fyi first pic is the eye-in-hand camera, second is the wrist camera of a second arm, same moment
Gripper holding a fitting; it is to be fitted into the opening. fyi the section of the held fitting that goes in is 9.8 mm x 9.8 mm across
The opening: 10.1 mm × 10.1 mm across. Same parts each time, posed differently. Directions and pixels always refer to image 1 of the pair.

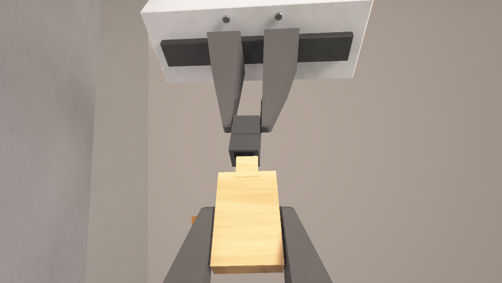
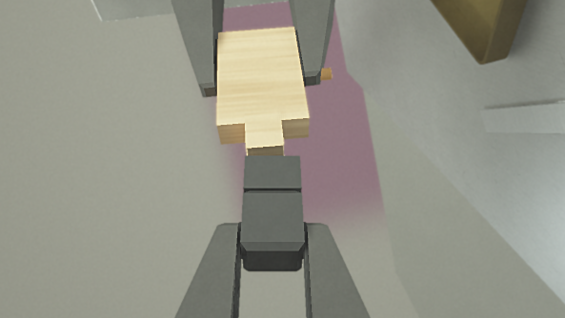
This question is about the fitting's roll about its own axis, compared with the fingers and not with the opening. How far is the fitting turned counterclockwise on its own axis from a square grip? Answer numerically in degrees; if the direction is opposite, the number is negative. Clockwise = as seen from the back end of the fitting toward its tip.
2.7
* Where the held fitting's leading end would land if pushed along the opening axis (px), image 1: (247, 156)

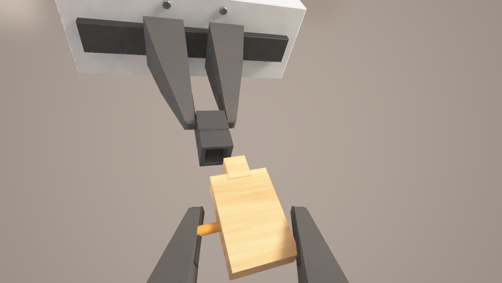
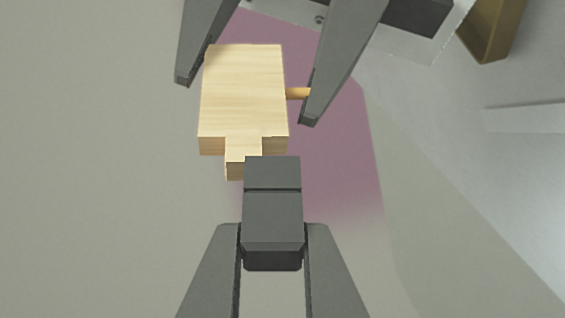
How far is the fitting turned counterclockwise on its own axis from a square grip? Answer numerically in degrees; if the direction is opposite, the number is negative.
-8.9
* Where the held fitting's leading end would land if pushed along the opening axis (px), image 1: (231, 159)
